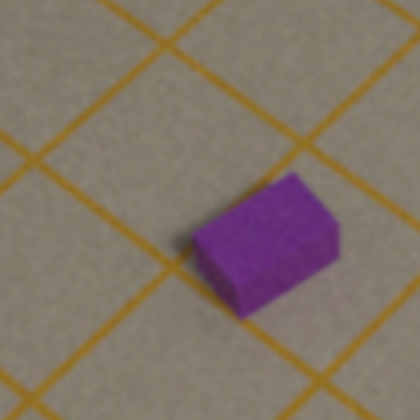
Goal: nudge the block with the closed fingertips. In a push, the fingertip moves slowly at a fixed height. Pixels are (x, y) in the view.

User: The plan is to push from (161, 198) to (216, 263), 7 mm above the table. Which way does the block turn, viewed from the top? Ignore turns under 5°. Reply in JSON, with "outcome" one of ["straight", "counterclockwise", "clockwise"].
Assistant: {"outcome": "counterclockwise"}
